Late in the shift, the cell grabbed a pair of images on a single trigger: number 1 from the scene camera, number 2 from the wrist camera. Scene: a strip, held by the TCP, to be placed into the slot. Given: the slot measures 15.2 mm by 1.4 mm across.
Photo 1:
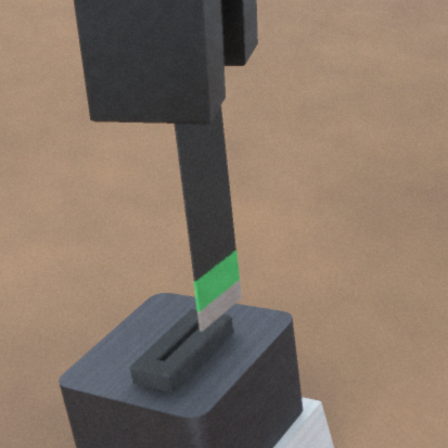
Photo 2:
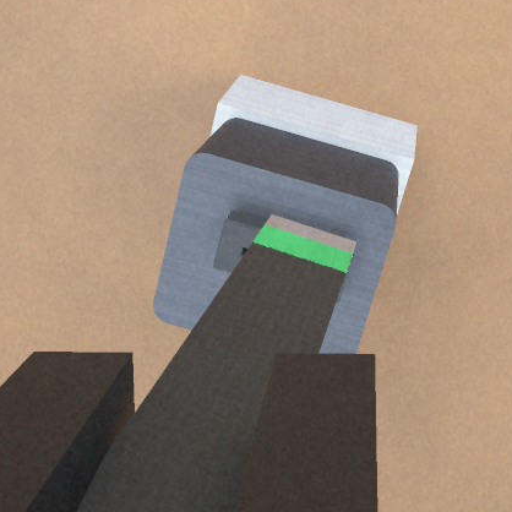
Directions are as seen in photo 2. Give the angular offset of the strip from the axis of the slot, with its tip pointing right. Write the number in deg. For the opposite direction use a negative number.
4

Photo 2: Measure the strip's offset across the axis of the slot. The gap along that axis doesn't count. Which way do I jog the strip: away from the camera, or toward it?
away

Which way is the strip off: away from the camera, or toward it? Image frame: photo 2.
toward

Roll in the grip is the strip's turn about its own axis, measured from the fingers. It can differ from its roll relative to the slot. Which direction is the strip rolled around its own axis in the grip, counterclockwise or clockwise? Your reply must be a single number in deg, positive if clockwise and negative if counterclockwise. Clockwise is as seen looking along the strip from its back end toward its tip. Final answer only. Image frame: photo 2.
15
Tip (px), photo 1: (221, 314)
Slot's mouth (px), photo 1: (181, 340)
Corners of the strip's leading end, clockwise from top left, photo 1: (199, 330), (239, 297), (241, 298), (202, 331)
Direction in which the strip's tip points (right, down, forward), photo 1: [0.18, 0.87, 0.46]
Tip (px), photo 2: (313, 229)
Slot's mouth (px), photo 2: (281, 263)
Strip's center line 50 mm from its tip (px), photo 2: (189, 473)
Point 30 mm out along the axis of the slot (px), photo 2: (239, 370)
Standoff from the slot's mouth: 11 mm
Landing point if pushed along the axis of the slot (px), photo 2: (322, 202)
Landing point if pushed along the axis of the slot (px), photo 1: (228, 362)

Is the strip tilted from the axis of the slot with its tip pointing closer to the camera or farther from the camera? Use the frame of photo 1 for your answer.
Closer

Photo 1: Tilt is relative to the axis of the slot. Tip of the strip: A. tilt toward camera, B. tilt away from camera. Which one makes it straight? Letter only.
B

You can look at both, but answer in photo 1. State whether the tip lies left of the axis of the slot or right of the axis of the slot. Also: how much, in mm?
Right, 8 mm

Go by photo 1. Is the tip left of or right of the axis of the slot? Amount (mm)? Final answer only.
Right, 8 mm
